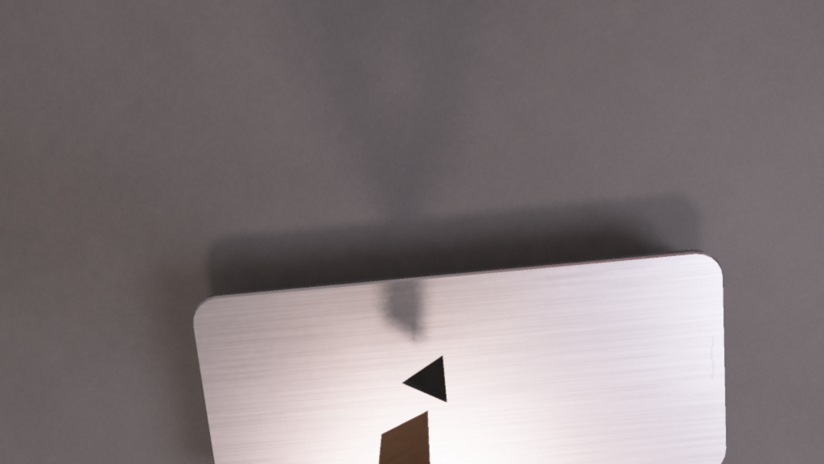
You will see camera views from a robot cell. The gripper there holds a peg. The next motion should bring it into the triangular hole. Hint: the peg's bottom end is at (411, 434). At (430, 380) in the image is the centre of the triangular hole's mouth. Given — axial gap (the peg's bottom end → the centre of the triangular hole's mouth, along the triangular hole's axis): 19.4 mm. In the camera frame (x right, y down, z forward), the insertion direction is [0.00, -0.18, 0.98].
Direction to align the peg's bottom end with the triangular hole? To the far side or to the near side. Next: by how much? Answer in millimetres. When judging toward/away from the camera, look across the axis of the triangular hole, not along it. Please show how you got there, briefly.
Leading end at (411, 434), triangular hole at (430, 380)
Gap along the axis ≈ 19.4 mm
Pushed straight in, it lands at (412, 388)
Its miss has a component of 7.1 px to the far side
Scale that way ≈ 5.04 px/mm
Offset = 7.1 / 5.04 = 1.4 mm
Answer: Near side, 1.4 mm
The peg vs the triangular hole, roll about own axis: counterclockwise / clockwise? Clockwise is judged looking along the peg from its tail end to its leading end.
Clockwise
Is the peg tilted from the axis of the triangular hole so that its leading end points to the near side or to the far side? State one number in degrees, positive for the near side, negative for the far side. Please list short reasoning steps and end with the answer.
If it were straight, the peg would be seen about 26° from end-on
It's seen about 26° from end-on
Its tail end leans 26 - 26 = 0°
Answer: 0
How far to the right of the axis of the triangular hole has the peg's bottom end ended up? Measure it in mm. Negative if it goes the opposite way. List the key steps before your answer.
Leading end at (411, 434), triangular hole at (430, 380)
Gap along the axis ≈ 19.4 mm
Pushed straight in, it lands at (412, 388)
Its miss has a component of 18.6 px left
Scale that way ≈ 5.32 px/mm
Offset = 18.6 / 5.32 = 3.5 mm
Answer: -3.5
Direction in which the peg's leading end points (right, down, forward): [0.00, -0.18, 0.98]
